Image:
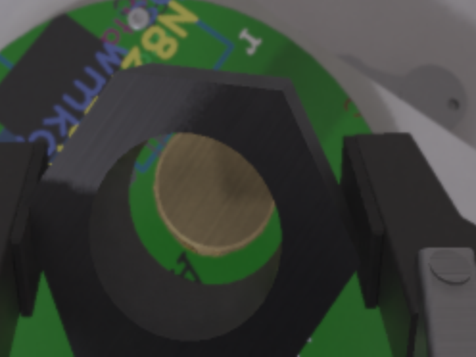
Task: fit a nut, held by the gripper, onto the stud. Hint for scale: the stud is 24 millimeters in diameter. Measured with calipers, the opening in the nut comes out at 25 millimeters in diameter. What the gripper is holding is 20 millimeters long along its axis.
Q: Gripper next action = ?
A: Tilt the nut's top 10 degrees right and 17 degrees up in the image, pivoting on its bottom. Move the nut 2 mm right and 4 mm up in the image. Then slide it straight on.
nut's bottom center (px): (208, 197)
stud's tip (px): (216, 183)
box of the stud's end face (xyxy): [158, 123, 274, 246]
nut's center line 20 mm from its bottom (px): (183, 233)
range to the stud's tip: 15.0 cm
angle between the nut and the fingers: 32 degrees
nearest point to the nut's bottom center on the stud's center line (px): (219, 166)
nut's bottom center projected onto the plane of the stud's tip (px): (206, 208)
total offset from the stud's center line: 5 mm
